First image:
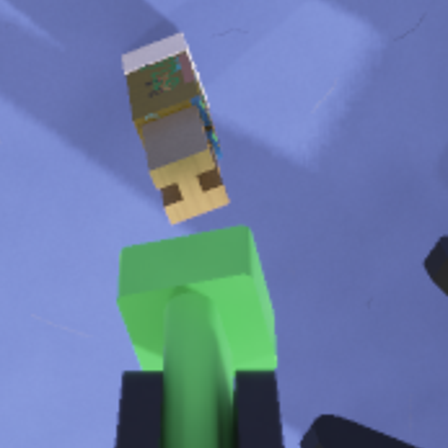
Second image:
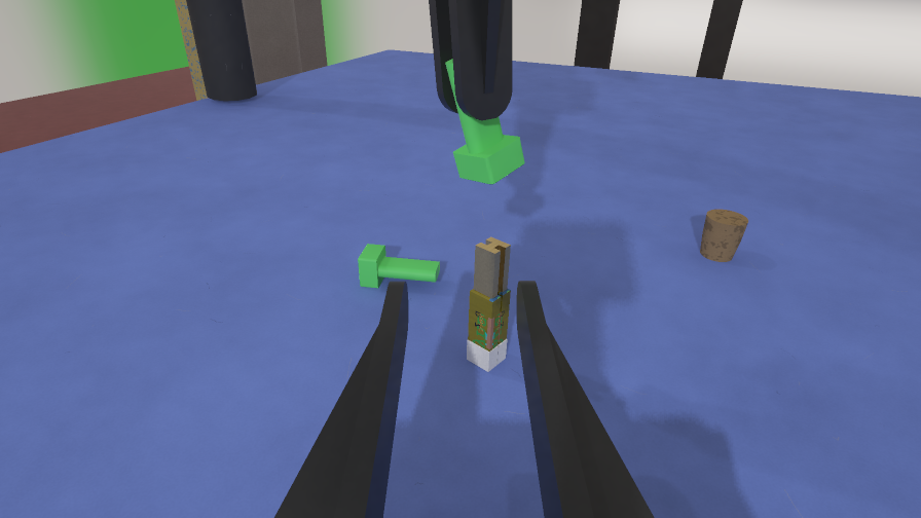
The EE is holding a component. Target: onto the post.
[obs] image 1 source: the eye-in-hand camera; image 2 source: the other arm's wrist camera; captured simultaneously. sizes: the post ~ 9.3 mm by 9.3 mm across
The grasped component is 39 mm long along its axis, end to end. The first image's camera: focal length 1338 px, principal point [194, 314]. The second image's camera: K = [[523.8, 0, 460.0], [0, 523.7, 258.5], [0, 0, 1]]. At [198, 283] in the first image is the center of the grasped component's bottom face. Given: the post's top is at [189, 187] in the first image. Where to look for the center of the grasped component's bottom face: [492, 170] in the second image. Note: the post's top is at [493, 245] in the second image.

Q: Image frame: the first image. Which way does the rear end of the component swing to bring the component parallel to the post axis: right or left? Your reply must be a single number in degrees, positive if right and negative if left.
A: 8
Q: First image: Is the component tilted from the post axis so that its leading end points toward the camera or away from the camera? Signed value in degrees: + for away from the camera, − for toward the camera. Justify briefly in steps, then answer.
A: Leading end at [198, 283]
20 mm back along its center line: [199, 395]
If it were straight, that would be at [214, 360]
The difference has a component of 34.1 px away from the camera
At about 7.26 px/mm, that's 34.1 / 7.26 = 4.7 mm
Its rear end leans asin(4.7 / 20) = 14° that way, so its leading end points toward the camera
Answer: -14
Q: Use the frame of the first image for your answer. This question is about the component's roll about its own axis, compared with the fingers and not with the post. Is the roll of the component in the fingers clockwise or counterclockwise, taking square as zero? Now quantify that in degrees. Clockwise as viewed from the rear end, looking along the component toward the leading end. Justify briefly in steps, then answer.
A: Across its leading end, its midline runs from [135, 294] to [262, 271]
Square in the fingers, that would run from [132, 283] to [264, 282]
So it's rolled about 13° counterclockwise
Answer: Counterclockwise, 13°
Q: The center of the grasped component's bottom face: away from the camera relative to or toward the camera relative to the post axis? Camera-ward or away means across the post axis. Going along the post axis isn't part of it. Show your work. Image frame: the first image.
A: The first image: leading end at [198, 283], post at [189, 187]
The second image: leading end at [492, 170], post at [493, 245]
Let g be the gap along the axis, d the offset away from the first image's camera, and s the offset to the right in the first image
s ≈ -1.7 mm
In the first image it looks 12.3 mm out along the axis: 0.4 g + 0.92 d + 0.01 s = 12.3
In the second image it looks 25.4 mm out along the axis: 0.88 g - 0.33 d - 0.34 s = 25.4
Solving: g = 28.6 mm, d = 1.0 mm
Answer: Away
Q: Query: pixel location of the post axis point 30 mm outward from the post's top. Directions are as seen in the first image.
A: [210, 278]
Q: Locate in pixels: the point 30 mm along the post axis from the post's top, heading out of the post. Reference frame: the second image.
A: [497, 167]
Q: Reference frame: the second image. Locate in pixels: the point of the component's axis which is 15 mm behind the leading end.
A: [482, 129]
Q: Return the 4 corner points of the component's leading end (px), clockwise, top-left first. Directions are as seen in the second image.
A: [458, 178], [491, 157], [526, 163], [492, 185]
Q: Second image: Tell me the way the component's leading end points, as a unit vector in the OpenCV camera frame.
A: [0.25, 0.82, 0.52]
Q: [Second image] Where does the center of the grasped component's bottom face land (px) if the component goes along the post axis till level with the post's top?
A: [488, 244]
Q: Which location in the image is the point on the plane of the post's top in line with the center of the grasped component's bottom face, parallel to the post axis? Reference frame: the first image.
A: [180, 196]
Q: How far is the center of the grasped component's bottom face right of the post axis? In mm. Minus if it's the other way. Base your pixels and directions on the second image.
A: -1.9
